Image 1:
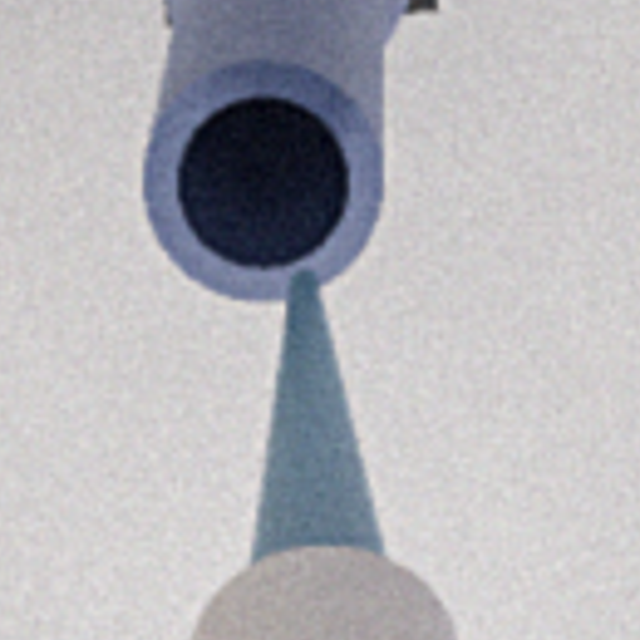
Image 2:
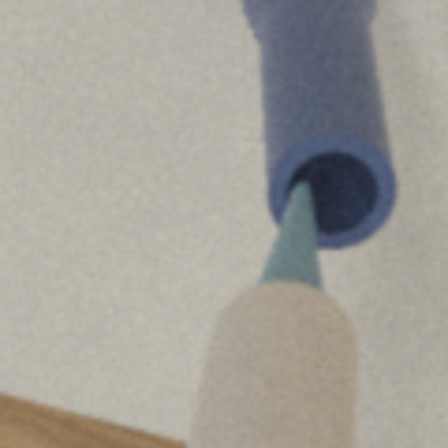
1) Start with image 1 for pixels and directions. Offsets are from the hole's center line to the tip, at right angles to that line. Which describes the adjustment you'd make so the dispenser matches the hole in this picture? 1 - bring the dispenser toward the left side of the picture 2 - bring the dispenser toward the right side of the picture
1
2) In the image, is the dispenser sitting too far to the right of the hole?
Yes
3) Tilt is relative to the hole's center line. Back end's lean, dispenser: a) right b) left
a
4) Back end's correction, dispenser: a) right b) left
b
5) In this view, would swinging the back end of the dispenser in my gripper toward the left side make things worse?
No
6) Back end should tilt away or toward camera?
toward
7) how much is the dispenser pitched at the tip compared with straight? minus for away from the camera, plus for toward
+9°
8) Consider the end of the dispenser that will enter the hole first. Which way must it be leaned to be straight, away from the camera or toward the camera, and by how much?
Away from the camera, 9°
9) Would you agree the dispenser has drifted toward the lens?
No
